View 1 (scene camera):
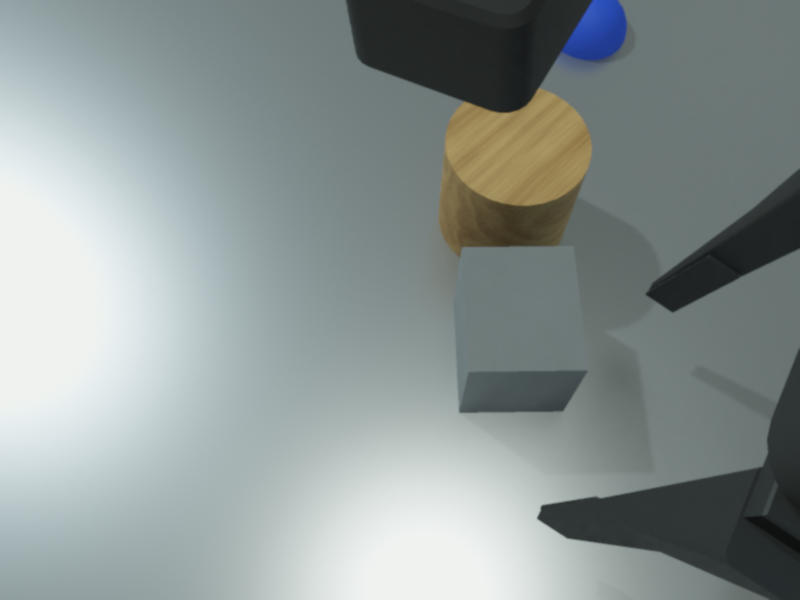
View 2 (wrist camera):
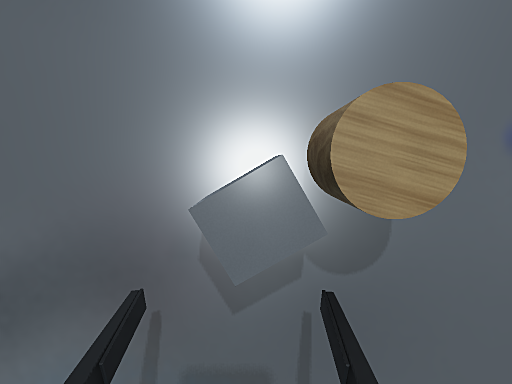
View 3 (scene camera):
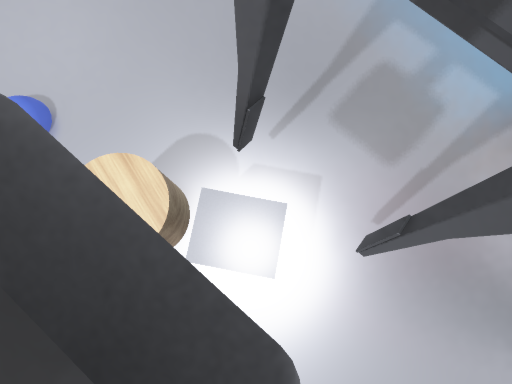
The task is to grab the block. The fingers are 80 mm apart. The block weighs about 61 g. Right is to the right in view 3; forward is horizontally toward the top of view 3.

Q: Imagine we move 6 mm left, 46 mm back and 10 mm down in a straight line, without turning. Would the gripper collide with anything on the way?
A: Yes
